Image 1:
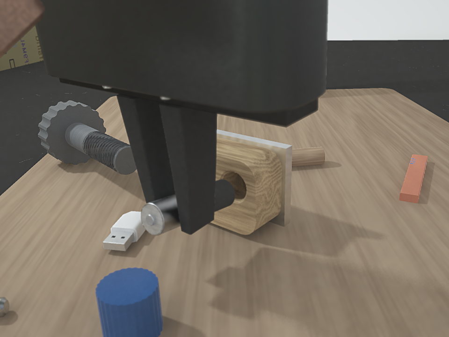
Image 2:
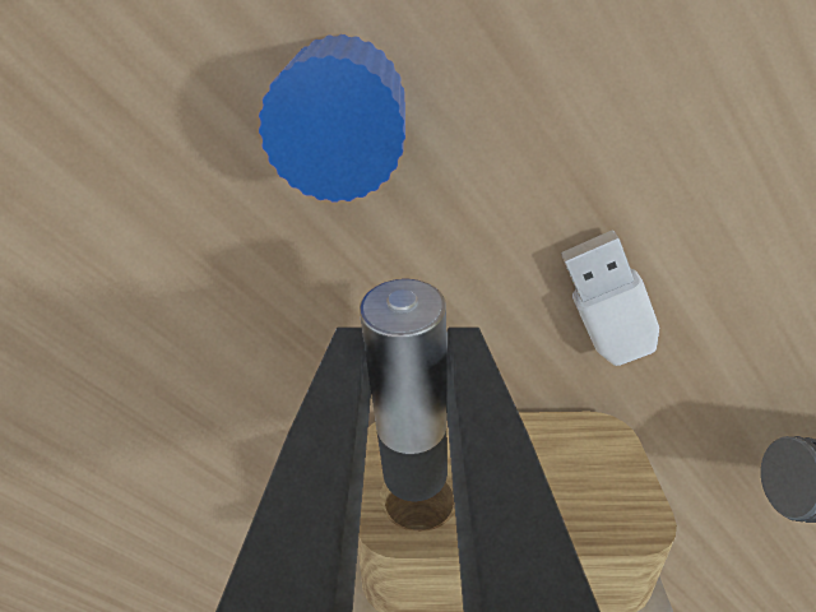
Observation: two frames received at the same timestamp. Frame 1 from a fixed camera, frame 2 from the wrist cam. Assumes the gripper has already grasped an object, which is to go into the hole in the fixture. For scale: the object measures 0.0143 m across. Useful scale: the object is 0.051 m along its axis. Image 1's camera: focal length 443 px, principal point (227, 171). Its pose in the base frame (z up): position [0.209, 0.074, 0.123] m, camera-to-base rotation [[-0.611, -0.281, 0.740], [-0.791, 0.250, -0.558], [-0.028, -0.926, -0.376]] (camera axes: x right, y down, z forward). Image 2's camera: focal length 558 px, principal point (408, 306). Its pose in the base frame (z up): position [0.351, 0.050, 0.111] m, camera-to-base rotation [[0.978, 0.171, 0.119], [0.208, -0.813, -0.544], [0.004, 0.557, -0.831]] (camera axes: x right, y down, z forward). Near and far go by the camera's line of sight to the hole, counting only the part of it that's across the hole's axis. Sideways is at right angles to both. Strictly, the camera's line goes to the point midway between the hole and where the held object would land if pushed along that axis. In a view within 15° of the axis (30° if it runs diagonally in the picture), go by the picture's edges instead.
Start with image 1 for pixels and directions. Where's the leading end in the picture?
(224, 192)
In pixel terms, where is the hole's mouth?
(233, 187)
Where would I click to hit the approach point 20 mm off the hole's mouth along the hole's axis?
(207, 200)
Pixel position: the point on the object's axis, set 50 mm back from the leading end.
(151, 219)
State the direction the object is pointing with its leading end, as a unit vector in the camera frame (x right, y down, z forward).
[0.61, -0.19, 0.77]
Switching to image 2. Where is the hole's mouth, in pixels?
(419, 496)
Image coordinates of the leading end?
(415, 472)
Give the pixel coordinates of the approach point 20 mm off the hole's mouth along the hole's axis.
(418, 435)
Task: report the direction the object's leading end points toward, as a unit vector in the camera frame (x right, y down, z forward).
[0.05, 0.75, 0.66]
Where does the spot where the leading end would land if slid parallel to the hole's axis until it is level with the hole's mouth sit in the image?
(415, 496)
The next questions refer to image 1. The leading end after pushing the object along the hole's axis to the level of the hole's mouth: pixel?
(234, 187)
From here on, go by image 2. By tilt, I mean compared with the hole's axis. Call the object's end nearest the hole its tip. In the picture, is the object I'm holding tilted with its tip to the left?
No
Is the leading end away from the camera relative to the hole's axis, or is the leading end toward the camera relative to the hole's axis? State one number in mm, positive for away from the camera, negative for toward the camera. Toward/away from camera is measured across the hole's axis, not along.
0
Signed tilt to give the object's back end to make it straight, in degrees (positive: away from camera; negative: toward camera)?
+8°
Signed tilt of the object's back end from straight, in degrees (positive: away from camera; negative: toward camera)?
-8°
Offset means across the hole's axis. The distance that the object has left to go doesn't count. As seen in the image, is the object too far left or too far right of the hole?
Too far left
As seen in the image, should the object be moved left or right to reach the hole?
Right
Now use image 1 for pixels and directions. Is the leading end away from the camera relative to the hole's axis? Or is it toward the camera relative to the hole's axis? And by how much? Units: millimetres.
toward, 1 mm
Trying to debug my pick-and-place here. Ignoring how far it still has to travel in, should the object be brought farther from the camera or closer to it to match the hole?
Farther
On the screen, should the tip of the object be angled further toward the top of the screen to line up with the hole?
Yes
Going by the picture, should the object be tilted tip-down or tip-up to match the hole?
tip-up
